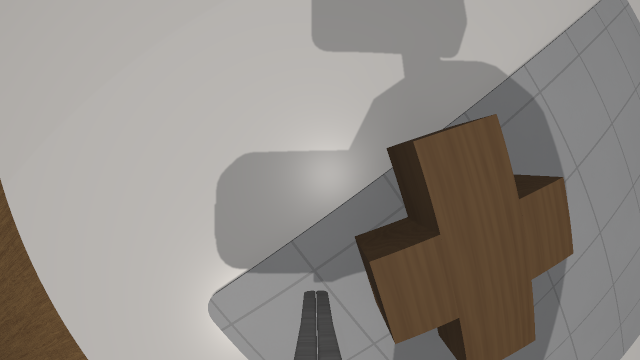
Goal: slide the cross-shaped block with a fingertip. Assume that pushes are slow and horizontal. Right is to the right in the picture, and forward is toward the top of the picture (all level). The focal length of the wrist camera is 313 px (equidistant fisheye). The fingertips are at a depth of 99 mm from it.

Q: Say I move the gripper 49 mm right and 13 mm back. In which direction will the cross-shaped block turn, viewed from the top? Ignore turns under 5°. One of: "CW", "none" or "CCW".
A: CCW

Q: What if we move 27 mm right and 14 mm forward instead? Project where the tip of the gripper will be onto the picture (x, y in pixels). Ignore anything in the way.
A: (398, 257)

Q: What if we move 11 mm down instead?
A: (315, 286)

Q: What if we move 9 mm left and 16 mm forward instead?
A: (288, 253)

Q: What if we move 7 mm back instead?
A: (316, 316)

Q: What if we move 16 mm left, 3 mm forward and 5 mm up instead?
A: (264, 294)
